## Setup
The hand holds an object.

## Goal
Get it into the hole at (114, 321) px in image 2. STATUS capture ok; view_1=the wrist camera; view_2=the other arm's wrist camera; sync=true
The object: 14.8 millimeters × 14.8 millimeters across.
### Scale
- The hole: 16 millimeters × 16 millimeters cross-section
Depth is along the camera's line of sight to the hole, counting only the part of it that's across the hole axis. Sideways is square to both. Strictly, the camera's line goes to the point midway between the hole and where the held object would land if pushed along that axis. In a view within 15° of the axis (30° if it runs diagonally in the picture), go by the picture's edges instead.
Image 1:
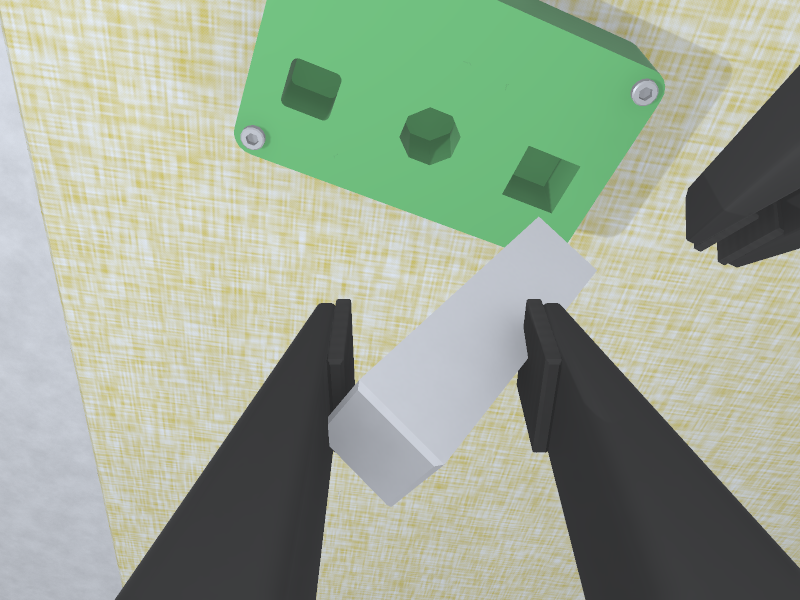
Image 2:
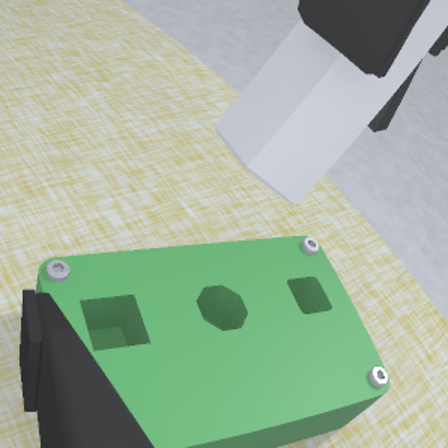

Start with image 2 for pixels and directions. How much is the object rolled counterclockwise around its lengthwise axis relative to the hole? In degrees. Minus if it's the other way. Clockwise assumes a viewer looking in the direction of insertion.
-9

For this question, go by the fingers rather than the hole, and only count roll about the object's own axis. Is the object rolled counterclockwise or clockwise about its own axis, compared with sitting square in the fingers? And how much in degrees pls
32° clockwise

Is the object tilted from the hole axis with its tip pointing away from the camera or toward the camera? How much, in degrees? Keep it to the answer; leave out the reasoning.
25° toward

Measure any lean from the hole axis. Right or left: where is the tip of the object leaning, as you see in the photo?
left

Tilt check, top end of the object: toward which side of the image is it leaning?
Right
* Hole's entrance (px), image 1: [540, 180]
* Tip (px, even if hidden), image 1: [545, 265]
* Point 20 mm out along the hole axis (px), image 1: [550, 216]
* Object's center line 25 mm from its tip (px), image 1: [489, 325]
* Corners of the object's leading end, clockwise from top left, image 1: [540, 220], [592, 268], [549, 307], [501, 262]
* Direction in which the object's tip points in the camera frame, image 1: [0.54, -0.44, 0.72]
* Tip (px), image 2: [253, 167]
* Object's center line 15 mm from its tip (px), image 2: [304, 107]
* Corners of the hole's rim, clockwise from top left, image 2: [79, 300], [133, 294], [150, 343], [93, 351]
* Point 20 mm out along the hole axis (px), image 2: [132, 275]
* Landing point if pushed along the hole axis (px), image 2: [165, 341]
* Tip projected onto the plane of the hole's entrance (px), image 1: [514, 138]

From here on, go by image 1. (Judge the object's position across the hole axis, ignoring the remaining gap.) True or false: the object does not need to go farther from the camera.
False

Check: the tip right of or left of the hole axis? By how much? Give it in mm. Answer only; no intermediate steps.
4 mm left

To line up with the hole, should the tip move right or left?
Right
